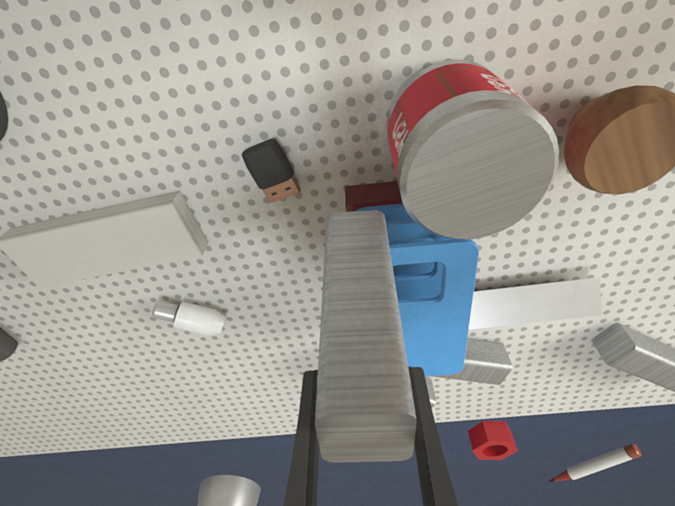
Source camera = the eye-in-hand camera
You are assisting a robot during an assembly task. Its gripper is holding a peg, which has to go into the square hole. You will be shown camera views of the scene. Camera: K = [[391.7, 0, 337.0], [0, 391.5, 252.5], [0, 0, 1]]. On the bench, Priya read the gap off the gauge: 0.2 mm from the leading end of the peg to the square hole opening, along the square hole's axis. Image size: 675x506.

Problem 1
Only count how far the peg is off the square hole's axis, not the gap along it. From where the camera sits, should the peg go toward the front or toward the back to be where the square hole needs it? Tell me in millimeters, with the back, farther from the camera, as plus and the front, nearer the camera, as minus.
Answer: +30 mm
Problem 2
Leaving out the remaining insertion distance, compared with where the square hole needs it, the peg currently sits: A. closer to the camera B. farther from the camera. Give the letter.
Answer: A
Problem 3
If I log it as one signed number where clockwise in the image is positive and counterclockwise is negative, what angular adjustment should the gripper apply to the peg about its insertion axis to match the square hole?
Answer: -3°
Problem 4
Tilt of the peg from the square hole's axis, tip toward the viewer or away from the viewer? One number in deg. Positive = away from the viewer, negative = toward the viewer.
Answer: 0
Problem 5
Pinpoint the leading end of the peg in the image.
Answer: [356, 235]
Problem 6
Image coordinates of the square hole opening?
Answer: [416, 284]
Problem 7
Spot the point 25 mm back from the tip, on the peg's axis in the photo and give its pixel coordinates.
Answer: [358, 280]
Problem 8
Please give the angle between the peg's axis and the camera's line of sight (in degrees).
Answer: 36
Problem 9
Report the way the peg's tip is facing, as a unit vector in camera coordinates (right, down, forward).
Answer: [0.01, -0.62, 0.78]
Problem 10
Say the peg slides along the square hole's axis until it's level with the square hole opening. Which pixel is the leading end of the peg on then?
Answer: [356, 235]
